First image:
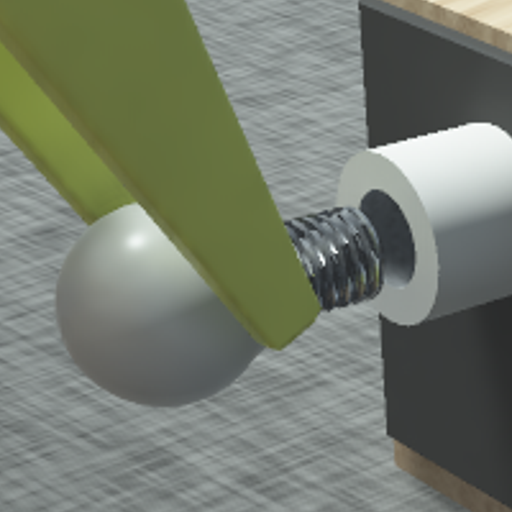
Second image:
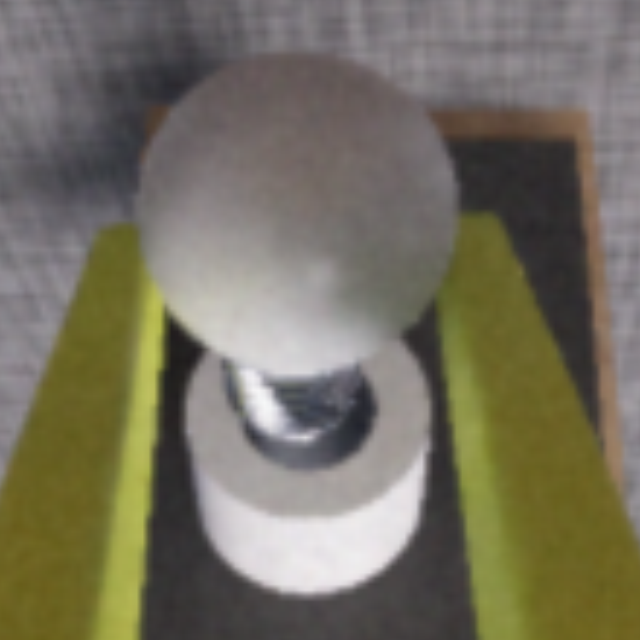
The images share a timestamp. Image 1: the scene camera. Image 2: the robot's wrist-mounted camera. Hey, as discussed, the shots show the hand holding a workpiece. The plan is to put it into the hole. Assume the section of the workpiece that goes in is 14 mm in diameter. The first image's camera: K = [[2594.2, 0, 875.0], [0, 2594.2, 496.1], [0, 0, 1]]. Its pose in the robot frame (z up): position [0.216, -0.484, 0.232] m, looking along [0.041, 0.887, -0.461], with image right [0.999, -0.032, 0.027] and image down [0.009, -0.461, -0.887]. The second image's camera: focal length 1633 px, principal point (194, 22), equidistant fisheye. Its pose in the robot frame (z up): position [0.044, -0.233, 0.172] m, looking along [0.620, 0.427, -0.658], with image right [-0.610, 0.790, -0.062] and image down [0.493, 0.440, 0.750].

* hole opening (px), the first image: (386, 239)
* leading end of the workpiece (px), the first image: (361, 251)
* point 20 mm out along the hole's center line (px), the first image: (265, 273)
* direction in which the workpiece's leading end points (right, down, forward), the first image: [0.75, -0.29, 0.59]
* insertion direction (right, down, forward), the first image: [0.73, -0.30, 0.62]
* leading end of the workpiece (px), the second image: (290, 383)
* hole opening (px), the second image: (307, 409)
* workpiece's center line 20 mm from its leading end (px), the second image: (294, 278)
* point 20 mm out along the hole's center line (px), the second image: (306, 309)
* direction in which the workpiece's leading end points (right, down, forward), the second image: [0.03, 0.66, 0.75]
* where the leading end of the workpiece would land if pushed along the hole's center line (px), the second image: (291, 408)
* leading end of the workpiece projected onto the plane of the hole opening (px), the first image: (393, 242)

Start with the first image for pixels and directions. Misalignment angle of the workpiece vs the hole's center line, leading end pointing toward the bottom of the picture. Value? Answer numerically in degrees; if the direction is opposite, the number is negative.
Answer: 1

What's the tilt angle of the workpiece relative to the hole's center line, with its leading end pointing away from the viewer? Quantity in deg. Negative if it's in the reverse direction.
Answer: -2

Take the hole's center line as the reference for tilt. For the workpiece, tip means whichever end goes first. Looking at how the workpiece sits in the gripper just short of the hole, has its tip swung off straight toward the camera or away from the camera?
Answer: Its tip has swung 2° toward the camera.

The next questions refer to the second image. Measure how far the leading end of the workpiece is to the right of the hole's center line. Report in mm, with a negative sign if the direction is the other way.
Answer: -1.7

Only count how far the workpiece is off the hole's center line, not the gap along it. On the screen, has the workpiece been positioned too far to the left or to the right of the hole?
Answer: It has been positioned too far to the left.
